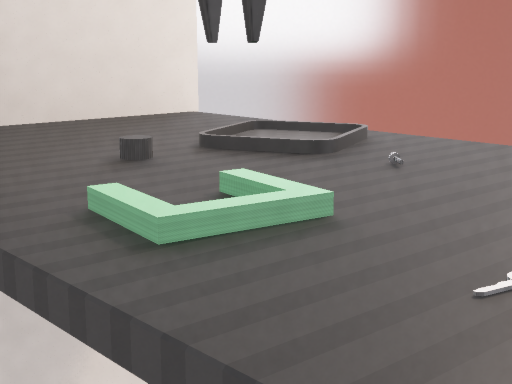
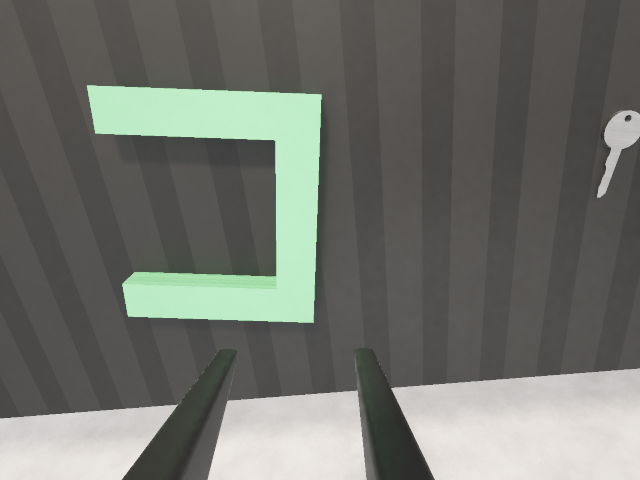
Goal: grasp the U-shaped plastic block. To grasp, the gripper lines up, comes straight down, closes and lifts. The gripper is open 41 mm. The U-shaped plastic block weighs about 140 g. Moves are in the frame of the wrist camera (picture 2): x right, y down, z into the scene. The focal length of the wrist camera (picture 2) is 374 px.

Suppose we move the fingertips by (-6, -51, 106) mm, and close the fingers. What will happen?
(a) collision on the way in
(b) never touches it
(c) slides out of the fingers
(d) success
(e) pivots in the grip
d

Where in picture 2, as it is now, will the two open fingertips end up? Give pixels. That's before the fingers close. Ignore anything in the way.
(265, 222) and (329, 222)

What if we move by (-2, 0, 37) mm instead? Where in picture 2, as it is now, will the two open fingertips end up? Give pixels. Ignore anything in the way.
(250, 329) and (341, 329)

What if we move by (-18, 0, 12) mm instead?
(196, 345) and (303, 344)

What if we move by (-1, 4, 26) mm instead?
(249, 344) and (346, 343)

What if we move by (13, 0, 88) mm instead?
(292, 308) and (361, 308)

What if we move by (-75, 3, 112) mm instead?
(159, 306) and (222, 305)

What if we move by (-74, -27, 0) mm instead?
(28, 277) and (144, 276)

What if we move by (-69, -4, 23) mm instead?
(83, 327) and (182, 326)
